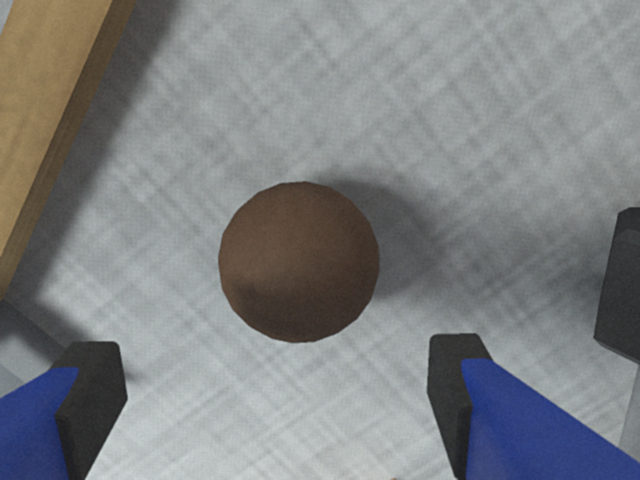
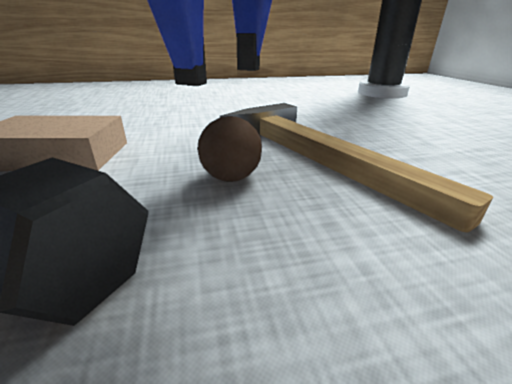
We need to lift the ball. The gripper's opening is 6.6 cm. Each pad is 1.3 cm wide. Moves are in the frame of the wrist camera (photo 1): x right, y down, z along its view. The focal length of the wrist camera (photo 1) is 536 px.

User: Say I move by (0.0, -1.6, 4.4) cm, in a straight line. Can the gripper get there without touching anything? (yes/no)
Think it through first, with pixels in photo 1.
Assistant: Path of the gripper's tip: (276, 368) to (286, 281)
Height above the table: 7.6 cm to 2.9 cm
Nothing is in the way.
Answer: yes
